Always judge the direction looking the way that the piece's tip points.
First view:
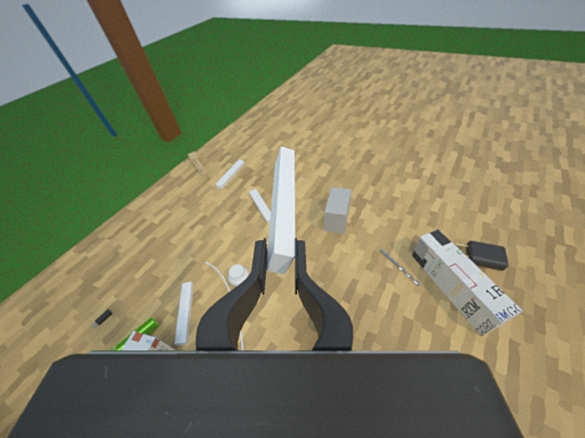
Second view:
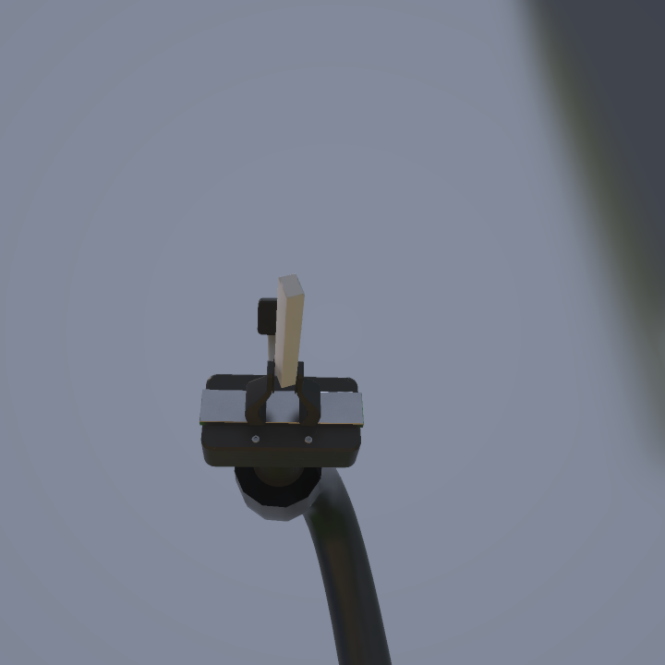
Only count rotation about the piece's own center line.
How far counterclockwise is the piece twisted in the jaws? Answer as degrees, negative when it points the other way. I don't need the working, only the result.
-19
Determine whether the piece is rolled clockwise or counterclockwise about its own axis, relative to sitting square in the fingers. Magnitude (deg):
19° clockwise
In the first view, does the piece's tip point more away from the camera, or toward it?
away
